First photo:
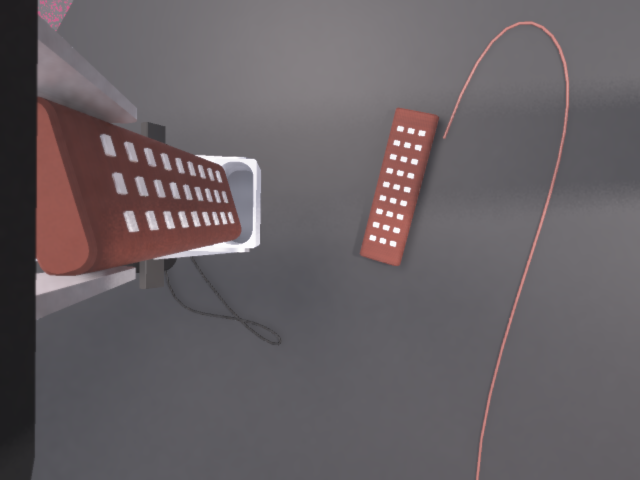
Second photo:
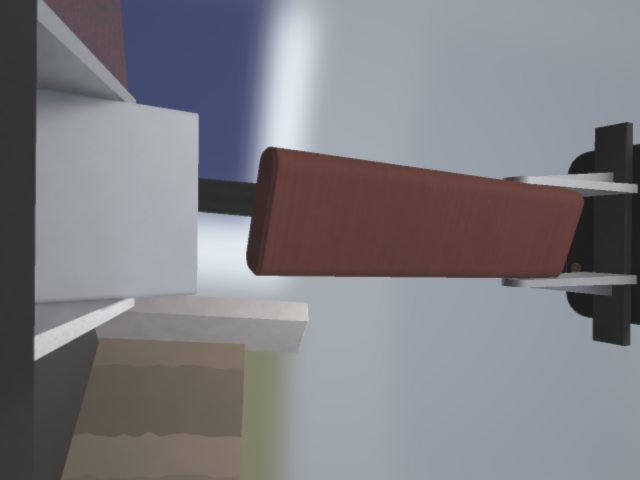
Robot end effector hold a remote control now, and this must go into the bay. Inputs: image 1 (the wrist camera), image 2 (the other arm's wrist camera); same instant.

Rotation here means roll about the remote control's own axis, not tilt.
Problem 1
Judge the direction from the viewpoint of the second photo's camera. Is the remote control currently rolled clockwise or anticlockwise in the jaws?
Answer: Clockwise
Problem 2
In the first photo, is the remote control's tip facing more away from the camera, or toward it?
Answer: Away
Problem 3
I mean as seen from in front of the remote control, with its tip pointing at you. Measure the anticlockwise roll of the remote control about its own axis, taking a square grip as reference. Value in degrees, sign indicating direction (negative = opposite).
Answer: -17
